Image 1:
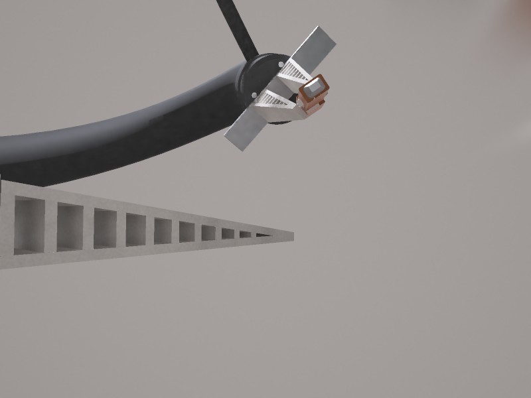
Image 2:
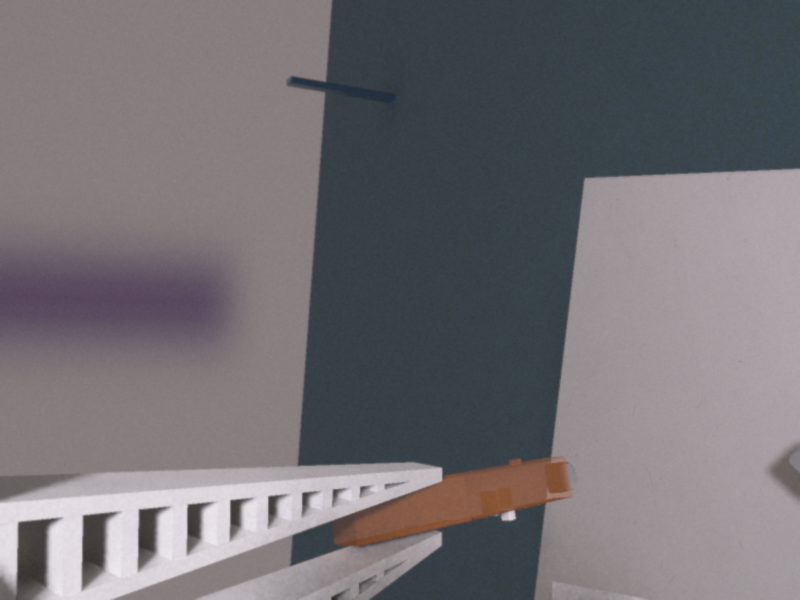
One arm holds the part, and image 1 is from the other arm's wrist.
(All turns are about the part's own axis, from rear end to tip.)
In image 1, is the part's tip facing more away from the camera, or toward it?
Toward
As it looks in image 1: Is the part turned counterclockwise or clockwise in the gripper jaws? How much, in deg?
Clockwise, 14.0 degrees
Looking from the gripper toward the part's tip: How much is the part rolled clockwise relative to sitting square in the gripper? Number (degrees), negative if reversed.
-14.0
